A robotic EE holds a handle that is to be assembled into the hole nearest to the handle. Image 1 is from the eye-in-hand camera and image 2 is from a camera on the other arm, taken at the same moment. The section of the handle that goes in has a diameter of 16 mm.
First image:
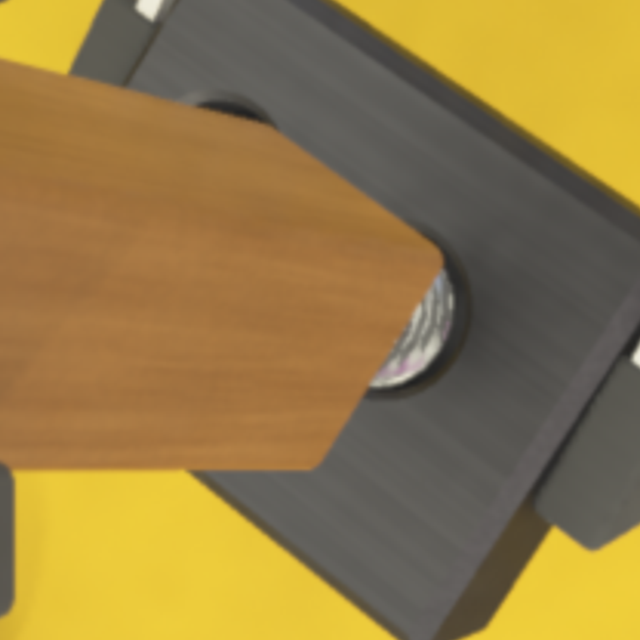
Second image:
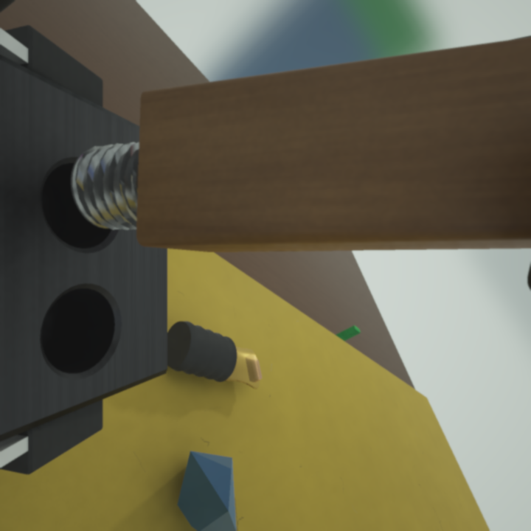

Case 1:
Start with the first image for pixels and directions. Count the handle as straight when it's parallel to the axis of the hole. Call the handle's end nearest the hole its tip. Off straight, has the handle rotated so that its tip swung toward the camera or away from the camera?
Toward the camera
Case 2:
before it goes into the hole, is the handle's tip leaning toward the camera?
yes
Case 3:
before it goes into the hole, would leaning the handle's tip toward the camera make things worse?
yes
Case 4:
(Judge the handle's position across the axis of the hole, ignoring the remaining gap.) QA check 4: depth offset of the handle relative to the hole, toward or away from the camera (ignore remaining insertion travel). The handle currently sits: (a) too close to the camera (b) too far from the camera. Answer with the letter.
a
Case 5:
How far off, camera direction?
3.0 mm too close to the camera.
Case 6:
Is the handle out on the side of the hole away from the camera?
No
